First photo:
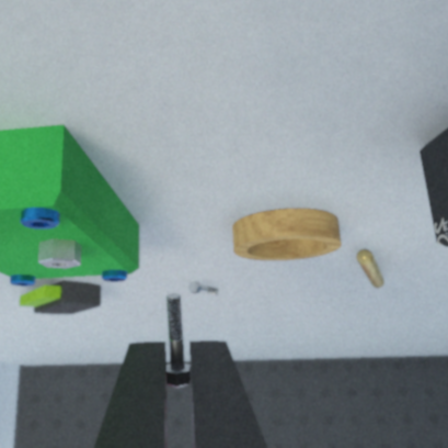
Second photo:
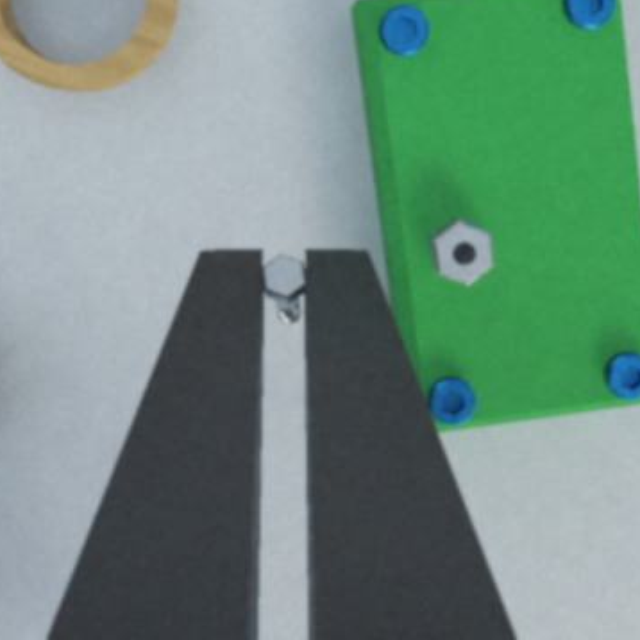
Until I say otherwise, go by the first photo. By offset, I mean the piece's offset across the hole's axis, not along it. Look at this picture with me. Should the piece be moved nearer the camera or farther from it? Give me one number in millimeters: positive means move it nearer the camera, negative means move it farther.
-9.2 mm
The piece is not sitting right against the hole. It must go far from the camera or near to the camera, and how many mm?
Far from the camera, by 9.2 mm.
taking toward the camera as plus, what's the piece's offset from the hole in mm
+9.2 mm
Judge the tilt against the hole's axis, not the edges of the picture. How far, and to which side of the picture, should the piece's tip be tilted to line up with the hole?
5° to the right
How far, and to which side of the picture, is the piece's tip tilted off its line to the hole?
5° to the left
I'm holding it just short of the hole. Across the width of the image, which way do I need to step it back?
To the left.
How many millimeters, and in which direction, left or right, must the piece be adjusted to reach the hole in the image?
22.9 mm, left
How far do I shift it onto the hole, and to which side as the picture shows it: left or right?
22.9 mm to the left
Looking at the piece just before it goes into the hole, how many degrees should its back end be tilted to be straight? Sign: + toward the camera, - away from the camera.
+26°
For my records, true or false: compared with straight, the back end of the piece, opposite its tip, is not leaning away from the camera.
False
